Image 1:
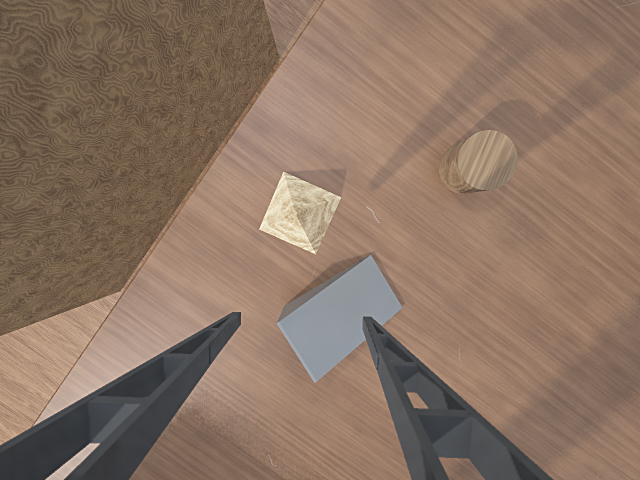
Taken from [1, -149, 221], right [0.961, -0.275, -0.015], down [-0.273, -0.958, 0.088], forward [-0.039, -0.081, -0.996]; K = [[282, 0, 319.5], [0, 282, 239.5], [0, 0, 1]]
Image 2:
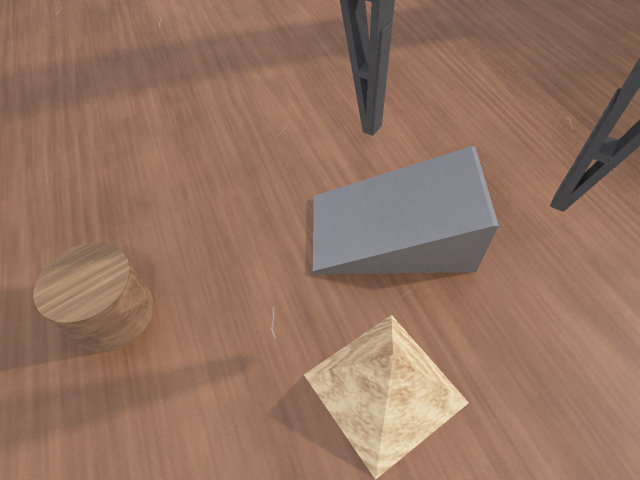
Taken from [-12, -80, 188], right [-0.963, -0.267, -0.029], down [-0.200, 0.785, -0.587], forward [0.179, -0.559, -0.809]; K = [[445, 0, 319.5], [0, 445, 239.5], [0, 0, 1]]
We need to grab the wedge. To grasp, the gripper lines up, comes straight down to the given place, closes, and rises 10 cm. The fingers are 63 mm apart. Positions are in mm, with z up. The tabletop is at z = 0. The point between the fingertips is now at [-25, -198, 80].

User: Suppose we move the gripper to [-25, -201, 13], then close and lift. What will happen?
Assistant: A finger hits the wedge on the way in.

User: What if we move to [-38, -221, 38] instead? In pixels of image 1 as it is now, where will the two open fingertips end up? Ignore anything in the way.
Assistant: [251, 333] and [344, 336]

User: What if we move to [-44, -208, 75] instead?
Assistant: [216, 341] and [332, 346]

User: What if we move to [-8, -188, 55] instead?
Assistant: [275, 280] and [379, 284]

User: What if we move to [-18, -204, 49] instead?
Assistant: [269, 307] and [369, 310]

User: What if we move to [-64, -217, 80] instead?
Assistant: [182, 370] and [301, 375]

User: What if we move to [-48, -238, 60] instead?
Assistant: [234, 378] and [338, 382]

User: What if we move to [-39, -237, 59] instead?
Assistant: [248, 373] and [352, 377]
